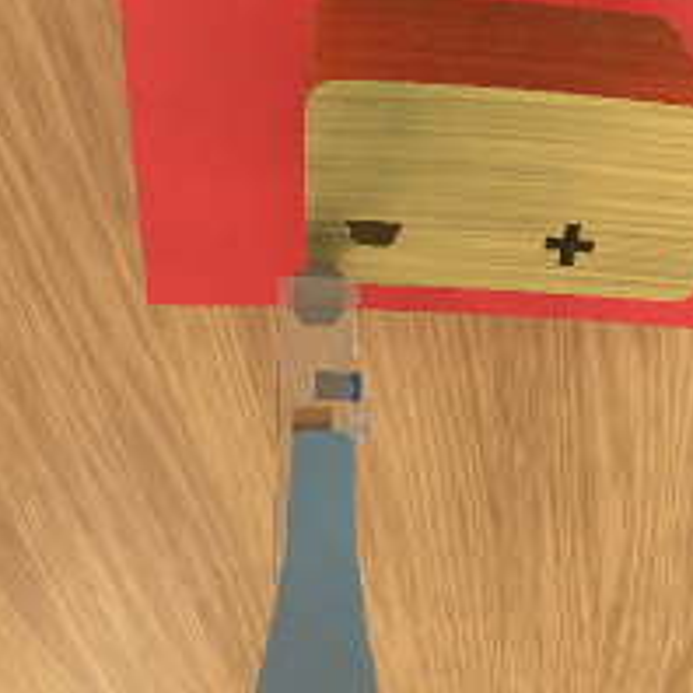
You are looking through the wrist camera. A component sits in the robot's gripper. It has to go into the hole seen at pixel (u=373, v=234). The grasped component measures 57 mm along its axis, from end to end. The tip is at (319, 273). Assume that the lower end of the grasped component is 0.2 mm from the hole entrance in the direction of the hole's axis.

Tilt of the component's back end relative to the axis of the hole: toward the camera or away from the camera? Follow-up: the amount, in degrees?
0°

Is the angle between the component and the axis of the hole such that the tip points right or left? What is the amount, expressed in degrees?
0°

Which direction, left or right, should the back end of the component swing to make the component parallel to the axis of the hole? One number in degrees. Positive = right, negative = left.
0

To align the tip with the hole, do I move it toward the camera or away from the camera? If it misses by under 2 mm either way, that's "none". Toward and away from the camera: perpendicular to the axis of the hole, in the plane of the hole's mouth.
toward

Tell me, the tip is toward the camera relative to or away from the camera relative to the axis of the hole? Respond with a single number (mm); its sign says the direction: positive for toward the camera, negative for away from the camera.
-7

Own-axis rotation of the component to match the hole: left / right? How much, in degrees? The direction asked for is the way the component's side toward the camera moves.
0°
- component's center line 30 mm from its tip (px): (313, 406)
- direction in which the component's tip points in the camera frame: [0.03, -0.75, 0.66]
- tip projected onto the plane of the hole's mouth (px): (319, 272)
